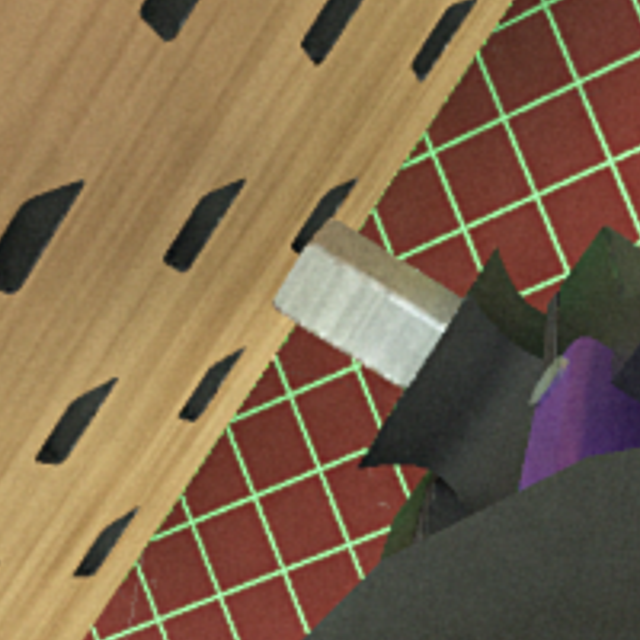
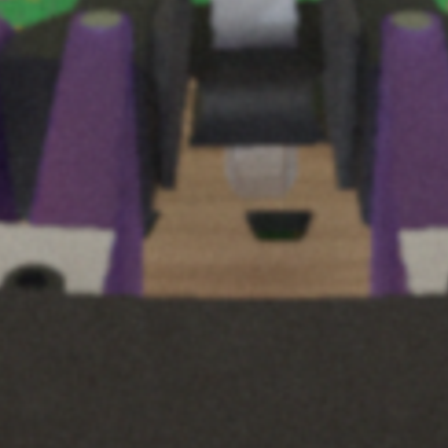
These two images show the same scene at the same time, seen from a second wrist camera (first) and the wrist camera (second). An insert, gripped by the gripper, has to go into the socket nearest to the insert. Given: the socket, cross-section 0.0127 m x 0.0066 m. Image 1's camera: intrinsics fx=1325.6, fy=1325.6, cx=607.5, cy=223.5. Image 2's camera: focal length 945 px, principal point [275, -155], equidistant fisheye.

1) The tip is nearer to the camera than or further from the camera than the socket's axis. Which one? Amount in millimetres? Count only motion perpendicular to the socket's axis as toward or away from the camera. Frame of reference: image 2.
further, 0.8 mm
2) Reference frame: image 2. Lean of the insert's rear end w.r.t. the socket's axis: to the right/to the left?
left
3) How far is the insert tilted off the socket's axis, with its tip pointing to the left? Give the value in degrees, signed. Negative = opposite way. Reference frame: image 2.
-3
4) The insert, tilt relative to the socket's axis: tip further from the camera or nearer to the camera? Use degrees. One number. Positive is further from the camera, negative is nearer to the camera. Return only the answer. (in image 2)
-16
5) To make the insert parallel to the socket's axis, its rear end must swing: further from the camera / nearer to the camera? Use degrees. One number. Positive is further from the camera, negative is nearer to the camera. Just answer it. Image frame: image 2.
-16
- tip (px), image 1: [296, 267]
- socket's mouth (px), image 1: [200, 226]
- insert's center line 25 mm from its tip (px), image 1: [493, 390]
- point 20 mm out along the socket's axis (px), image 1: [334, 340]
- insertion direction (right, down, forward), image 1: [-0.77, -0.60, 0.20]
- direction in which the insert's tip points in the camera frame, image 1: [-0.84, -0.54, -0.07]
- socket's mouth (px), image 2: [279, 225]
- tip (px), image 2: [262, 187]
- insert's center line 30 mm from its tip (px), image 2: [255, 41]
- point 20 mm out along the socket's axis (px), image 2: [281, 163]
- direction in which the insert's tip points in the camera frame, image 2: [0.03, 0.95, 0.32]
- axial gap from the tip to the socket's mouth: 11.5 mm
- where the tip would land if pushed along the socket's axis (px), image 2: [261, 221]
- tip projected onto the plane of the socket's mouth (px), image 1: [219, 203]
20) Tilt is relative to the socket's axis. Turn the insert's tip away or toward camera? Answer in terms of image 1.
away
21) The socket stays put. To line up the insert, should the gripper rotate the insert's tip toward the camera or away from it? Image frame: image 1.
Rotate the tip 14° away from the camera.
